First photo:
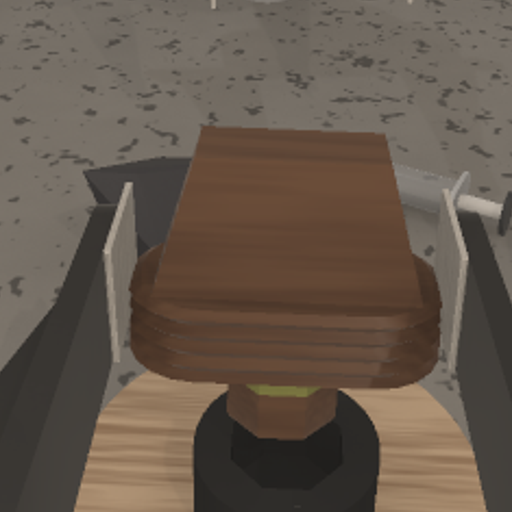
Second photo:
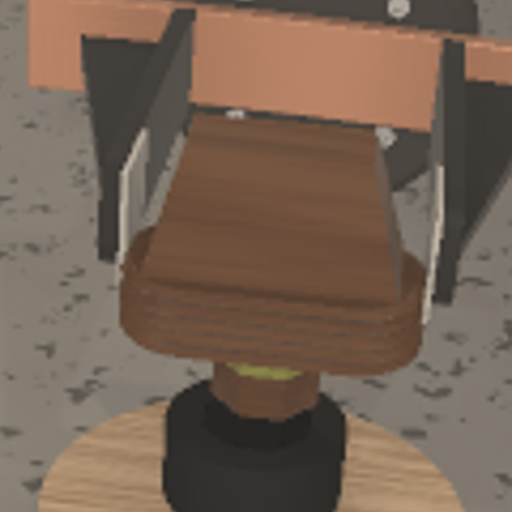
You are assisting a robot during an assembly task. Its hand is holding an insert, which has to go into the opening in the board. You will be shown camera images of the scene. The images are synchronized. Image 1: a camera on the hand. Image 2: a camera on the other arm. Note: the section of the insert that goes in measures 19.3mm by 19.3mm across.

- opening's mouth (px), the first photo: x=287, y=442
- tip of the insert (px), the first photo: x=281, y=403
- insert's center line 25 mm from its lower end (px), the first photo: x=286, y=284
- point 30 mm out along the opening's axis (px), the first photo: x=294, y=315
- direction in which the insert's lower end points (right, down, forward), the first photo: [-0.04, 0.94, 0.33]
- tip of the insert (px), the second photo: x=266, y=388
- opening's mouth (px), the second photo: x=256, y=420
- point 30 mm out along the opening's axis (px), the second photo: x=267, y=276
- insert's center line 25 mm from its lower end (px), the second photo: x=274, y=273
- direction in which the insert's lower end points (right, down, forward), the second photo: [0.01, 0.78, 0.62]
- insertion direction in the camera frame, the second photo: [-0.01, 0.85, 0.53]
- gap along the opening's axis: 8.1 mm
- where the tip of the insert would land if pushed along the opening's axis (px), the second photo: x=263, y=425
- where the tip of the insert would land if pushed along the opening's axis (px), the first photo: x=279, y=435
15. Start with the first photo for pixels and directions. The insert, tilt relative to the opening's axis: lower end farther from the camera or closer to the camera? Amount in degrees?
6° closer
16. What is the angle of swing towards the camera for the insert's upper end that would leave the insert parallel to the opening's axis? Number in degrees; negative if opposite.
+6
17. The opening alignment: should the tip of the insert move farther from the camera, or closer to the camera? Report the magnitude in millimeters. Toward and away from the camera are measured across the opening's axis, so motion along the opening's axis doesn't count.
1.6 mm closer
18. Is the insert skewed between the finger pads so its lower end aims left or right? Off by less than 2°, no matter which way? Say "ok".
ok
